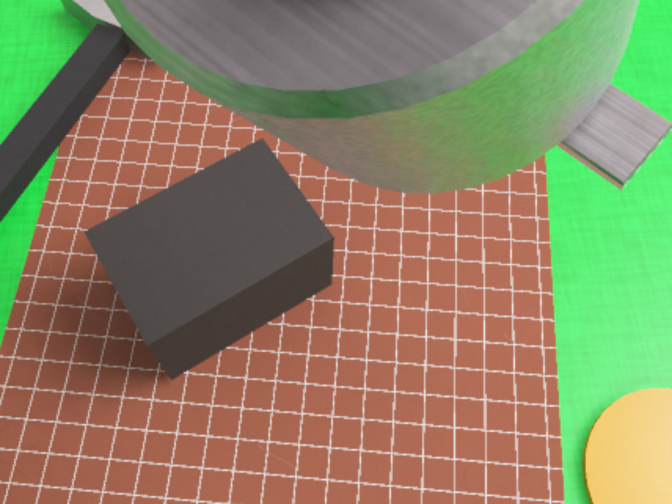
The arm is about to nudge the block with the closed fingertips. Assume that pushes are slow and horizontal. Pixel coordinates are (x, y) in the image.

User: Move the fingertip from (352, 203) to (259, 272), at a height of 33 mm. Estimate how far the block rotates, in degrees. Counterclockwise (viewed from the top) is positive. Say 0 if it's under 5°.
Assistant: -21

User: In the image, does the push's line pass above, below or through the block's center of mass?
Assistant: Below it

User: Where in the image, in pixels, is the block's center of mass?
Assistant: (216, 259)

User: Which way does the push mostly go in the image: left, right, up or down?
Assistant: left
